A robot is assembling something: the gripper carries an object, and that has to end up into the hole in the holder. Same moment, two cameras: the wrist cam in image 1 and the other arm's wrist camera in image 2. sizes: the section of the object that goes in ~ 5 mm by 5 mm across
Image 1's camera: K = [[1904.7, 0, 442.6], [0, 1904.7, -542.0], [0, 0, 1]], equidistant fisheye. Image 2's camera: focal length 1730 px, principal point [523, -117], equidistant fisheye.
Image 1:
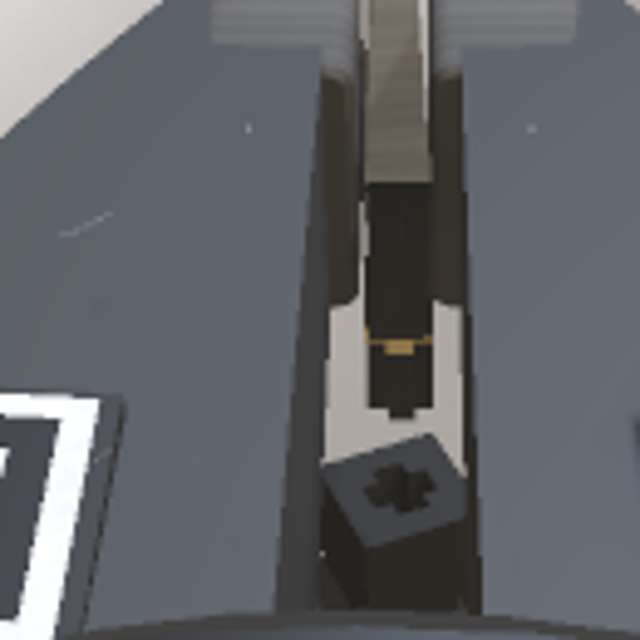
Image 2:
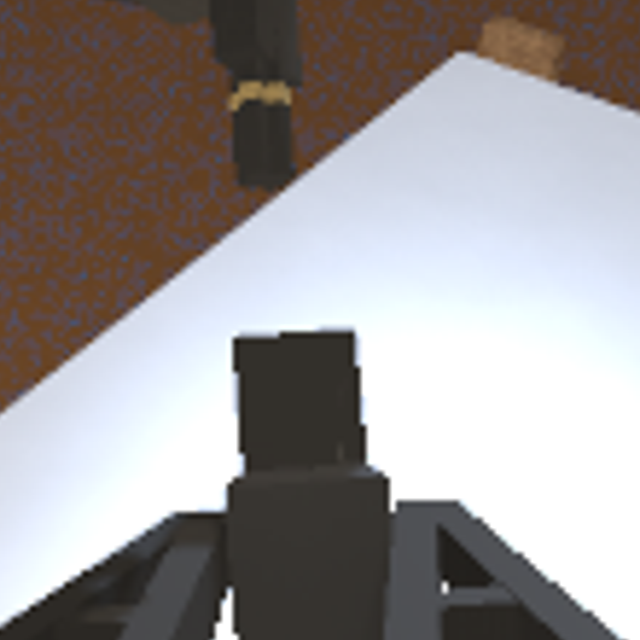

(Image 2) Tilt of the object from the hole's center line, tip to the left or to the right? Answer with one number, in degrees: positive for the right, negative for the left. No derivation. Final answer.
0
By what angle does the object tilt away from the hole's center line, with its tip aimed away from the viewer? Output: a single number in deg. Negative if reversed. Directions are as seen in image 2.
0
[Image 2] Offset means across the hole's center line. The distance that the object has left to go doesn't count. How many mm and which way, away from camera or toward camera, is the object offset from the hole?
3.9 mm toward the camera.
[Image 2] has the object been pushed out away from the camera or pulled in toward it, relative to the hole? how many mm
pulled in toward the camera, 3.9 mm
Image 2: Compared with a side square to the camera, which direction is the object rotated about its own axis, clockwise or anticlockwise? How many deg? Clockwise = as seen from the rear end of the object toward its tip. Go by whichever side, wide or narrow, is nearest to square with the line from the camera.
Can't tell exactly from this view: somewhere between 33° clockwise and 15° anticlockwise. I'd look again from closer, or from another side.
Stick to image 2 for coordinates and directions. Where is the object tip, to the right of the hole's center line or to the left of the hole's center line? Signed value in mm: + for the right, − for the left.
-1.6
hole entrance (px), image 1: [400, 488]
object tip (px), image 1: [400, 400]
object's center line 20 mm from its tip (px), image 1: [397, 196]
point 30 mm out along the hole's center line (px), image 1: [394, 209]
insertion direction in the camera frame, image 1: [0.00, 0.96, 0.26]
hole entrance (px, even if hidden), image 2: [296, 349]
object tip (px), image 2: [265, 181]
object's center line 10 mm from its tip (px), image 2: [259, 79]
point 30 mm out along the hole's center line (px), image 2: [274, 42]
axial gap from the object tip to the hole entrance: 14.4 mm
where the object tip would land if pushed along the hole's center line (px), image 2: [276, 337]
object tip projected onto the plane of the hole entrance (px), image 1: [403, 525]
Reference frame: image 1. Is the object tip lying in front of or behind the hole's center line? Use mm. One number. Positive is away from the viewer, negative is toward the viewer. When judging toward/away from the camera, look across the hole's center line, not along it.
-4.2
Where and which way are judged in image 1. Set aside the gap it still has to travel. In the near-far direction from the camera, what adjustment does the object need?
Move it farther from the camera.
